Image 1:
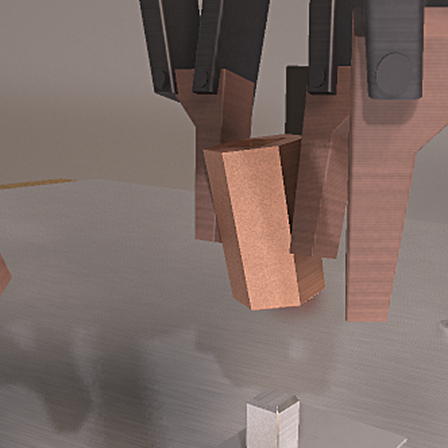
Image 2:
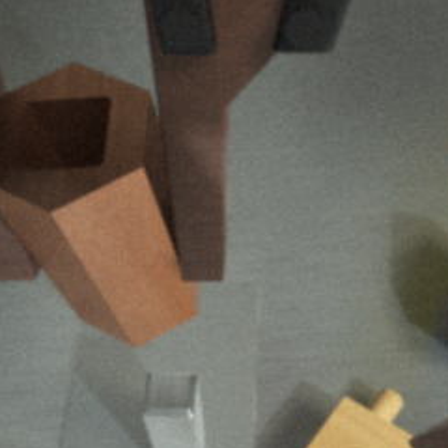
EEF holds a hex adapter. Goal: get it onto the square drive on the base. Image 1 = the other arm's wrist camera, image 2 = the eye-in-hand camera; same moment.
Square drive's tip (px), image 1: [273, 397]
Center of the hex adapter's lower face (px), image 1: [279, 293]
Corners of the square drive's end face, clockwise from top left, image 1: [249, 398], [269, 387], [296, 395], [277, 407]
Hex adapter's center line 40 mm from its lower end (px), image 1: [255, 146]
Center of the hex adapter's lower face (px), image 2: [141, 288]
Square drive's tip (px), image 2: [169, 391]
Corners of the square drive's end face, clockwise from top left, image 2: [150, 372], [192, 373], [189, 410], [145, 409]
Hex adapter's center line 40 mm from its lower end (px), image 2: [65, 138]
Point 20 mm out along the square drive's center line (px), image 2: [159, 344]
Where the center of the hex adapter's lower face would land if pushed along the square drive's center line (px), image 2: [160, 369]
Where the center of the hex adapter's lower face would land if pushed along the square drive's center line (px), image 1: [277, 388]
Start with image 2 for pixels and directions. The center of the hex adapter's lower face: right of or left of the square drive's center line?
Left
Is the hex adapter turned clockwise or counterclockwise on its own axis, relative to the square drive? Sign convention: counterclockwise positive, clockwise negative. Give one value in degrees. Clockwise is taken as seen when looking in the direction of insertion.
1
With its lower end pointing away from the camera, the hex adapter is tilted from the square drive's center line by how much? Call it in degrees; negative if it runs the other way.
6
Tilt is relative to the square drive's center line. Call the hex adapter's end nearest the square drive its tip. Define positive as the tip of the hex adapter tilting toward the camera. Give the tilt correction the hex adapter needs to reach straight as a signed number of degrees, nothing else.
6
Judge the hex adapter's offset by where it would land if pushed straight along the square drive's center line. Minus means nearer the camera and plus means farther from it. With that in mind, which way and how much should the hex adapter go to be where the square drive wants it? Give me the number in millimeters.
-6.7 mm
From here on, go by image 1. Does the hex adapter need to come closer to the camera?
Yes.
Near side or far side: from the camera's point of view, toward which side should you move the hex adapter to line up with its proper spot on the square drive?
Near side
